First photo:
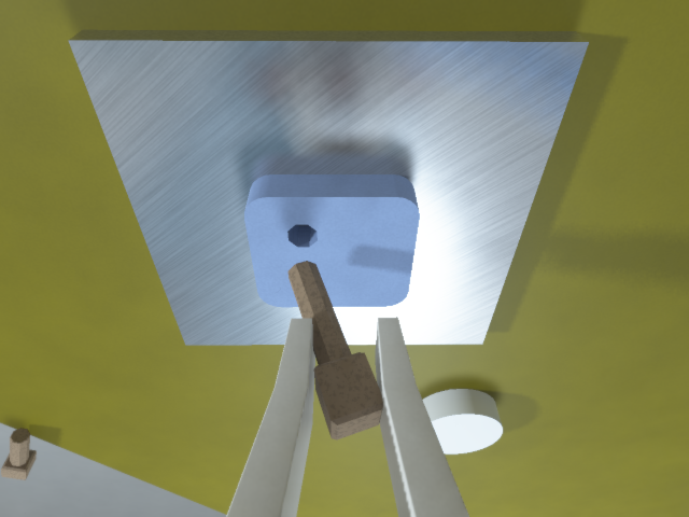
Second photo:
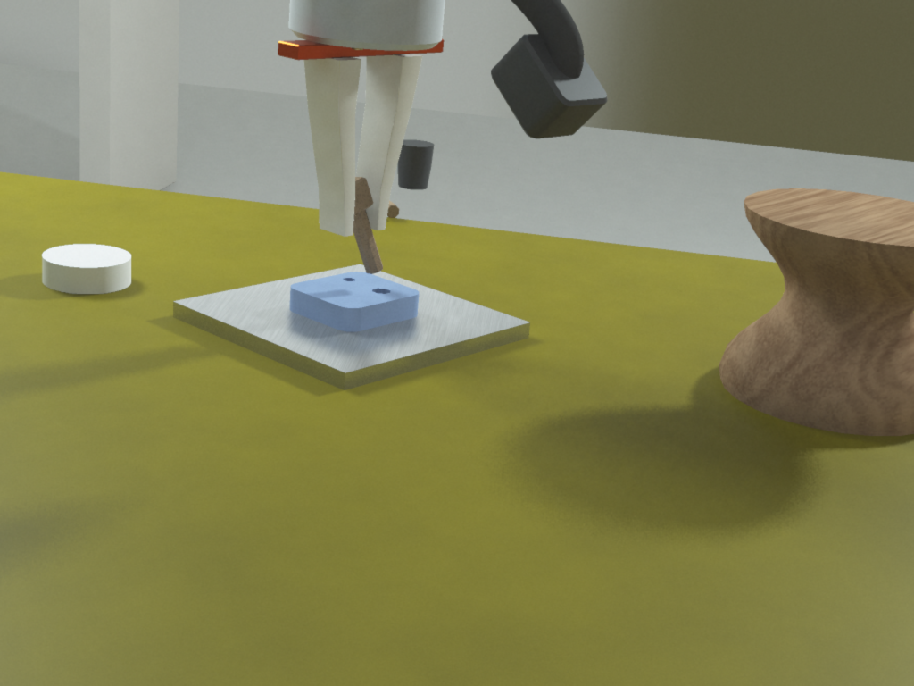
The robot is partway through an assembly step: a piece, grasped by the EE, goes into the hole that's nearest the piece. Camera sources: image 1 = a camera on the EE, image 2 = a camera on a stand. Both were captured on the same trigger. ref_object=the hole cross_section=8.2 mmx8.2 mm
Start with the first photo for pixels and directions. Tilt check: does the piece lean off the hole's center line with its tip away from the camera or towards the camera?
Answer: towards
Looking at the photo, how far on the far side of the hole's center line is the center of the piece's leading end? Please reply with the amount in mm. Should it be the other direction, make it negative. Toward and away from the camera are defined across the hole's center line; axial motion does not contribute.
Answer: 5
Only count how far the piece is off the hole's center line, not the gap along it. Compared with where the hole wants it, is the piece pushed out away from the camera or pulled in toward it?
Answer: Pushed out
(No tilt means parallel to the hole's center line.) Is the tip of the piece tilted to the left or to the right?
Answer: The tip is tilted to the left.
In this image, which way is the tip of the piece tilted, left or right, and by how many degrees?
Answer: Left, 20 degrees
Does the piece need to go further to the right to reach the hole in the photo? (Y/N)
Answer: N
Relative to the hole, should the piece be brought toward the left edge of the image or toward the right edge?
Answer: It should be brought toward the left edge.
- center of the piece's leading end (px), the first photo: (302, 270)
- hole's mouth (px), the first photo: (302, 236)
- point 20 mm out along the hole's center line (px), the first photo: (298, 288)
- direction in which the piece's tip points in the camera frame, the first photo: [-0.33, -0.75, 0.58]
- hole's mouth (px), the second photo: (381, 290)
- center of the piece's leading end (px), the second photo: (374, 270)
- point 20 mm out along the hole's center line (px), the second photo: (384, 248)
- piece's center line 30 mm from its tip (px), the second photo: (356, 210)
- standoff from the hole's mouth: 9 mm
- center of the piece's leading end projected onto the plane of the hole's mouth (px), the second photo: (373, 288)
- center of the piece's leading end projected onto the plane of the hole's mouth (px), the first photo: (303, 249)
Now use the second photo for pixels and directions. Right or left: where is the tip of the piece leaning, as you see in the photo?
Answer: right
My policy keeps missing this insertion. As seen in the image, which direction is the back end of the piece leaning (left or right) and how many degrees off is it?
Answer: Left, 20 degrees
